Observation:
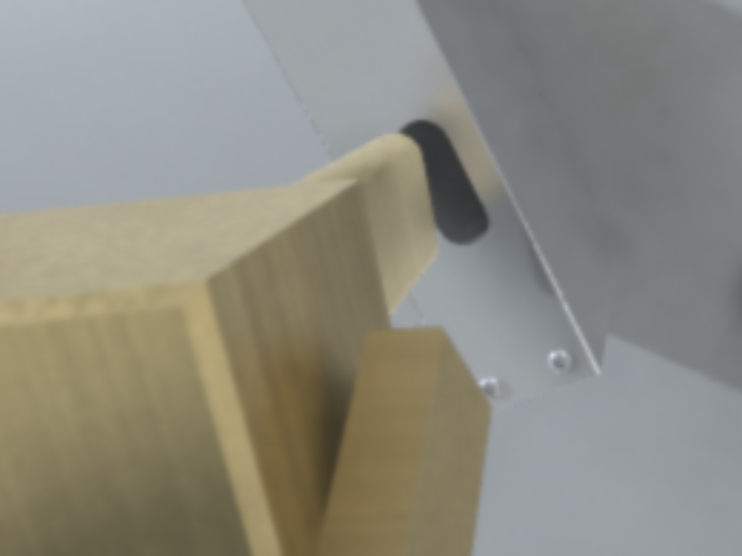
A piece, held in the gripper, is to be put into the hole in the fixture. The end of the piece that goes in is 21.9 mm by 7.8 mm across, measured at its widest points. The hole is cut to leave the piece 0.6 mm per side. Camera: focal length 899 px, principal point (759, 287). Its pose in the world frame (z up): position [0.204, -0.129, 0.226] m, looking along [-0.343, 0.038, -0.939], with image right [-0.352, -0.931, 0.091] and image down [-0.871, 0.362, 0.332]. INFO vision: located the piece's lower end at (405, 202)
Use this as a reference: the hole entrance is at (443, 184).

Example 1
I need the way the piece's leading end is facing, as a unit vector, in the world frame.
[-0.02, 0.05, -1.00]

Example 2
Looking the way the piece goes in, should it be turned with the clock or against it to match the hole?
Against it

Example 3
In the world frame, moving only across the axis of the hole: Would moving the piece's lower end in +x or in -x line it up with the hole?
-x

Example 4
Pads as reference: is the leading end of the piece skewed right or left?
Left

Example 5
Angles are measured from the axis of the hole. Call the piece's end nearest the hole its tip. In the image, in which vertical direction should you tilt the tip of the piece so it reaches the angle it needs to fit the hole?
Up

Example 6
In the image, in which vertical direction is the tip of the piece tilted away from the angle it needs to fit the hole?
Down

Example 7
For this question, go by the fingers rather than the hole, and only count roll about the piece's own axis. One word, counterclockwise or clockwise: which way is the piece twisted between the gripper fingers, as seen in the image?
counterclockwise

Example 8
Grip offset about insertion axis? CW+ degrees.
-2°

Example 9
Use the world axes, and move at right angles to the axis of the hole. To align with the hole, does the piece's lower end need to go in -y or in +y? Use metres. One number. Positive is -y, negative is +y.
0.0028

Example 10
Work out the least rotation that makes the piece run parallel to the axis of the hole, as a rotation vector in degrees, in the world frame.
[-3, -1, 0]
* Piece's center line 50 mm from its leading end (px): (295, 299)
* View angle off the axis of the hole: 19 degrees
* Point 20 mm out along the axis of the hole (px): (412, 213)
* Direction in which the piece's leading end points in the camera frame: [-0.14, -0.30, 0.94]
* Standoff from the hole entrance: 0.0128 m
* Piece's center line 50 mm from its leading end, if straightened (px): (275, 315)
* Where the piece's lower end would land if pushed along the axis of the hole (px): (425, 184)
